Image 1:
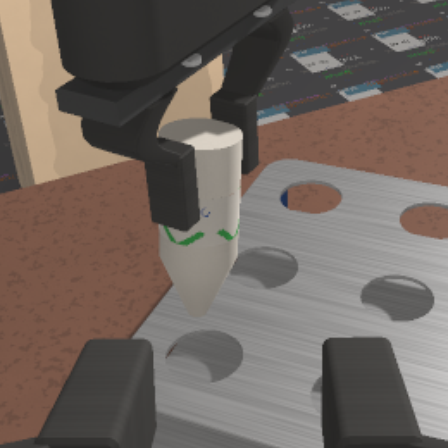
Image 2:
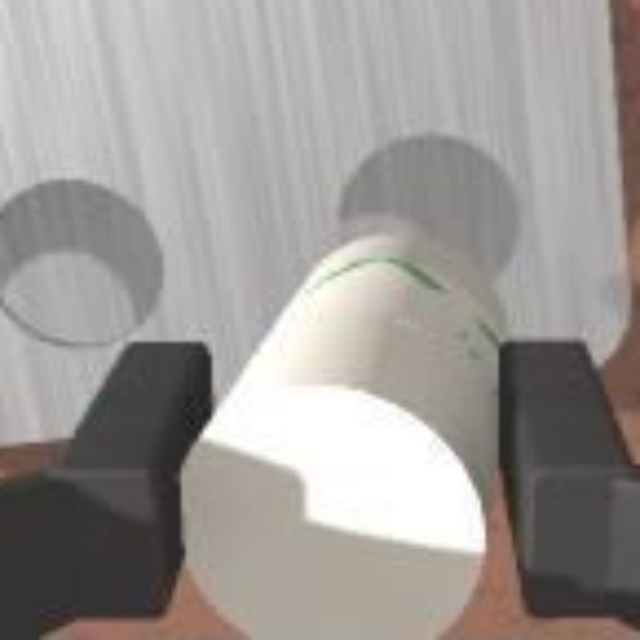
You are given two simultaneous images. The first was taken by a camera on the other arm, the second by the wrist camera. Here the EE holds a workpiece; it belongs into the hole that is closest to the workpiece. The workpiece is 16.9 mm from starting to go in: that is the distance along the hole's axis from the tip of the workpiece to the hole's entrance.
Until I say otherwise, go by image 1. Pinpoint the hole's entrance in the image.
(204,355)
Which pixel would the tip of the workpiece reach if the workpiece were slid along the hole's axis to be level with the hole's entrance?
(201,352)
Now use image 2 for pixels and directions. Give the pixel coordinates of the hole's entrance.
(428,223)
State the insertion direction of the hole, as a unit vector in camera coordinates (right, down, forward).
[0.01, -0.28, 0.96]
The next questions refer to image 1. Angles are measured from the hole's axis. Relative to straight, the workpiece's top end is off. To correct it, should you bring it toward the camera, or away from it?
toward
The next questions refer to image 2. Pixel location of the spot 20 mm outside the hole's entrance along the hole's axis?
(433,271)
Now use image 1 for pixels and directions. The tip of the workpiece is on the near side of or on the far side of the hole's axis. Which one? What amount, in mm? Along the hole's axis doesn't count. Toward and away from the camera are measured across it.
far side, 1.9 mm
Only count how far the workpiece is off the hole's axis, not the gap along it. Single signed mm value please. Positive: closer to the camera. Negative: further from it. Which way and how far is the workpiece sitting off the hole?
-1.9
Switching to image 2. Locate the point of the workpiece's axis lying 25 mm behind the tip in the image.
(394,353)
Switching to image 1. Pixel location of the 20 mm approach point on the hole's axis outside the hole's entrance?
(199,307)
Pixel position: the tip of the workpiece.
(197,311)
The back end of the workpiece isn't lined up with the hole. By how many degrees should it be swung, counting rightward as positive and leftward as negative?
-5.6°
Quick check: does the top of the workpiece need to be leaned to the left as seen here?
Yes.
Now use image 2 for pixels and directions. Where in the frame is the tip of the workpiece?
(424,276)
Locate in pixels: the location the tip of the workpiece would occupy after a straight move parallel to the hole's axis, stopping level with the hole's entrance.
(421,235)
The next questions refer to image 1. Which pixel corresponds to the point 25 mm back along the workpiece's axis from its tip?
(198,241)
